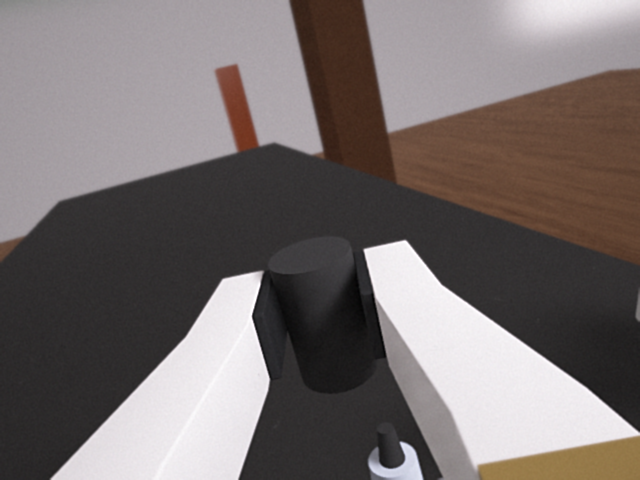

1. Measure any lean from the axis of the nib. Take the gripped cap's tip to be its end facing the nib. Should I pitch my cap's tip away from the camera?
No.
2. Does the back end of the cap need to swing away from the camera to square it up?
Yes
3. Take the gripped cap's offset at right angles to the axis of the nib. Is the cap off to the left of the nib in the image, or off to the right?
It's off to the left.
